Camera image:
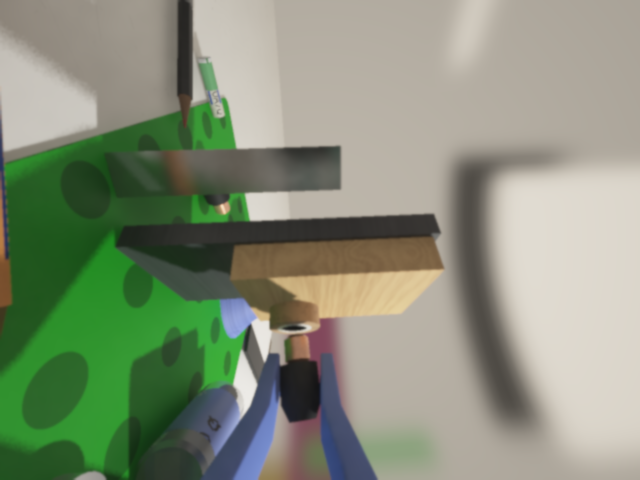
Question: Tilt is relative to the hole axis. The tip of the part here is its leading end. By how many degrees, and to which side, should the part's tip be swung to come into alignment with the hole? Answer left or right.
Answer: 5 degrees, right
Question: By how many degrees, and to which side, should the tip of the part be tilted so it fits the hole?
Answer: 5° to the right
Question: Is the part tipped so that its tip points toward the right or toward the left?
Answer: Its tip points toward the left.
